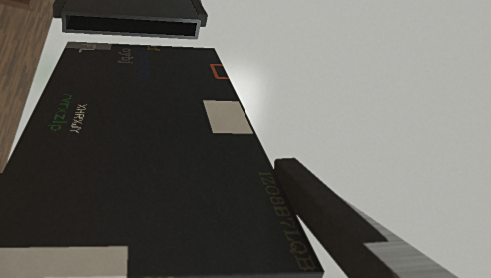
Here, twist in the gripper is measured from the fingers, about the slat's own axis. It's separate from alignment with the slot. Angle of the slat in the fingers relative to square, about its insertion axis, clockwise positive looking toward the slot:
+4°
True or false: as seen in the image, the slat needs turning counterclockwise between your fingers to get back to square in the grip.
True
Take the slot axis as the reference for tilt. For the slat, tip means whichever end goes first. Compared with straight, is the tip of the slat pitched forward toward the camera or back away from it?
The tip is pitched back away from the camera.
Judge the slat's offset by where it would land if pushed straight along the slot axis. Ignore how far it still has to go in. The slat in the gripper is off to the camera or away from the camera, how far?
Away from the camera, 3 mm.
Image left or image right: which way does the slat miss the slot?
Image right
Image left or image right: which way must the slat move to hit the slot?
Image left
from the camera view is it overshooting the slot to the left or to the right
to the right
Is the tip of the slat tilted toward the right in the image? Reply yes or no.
yes
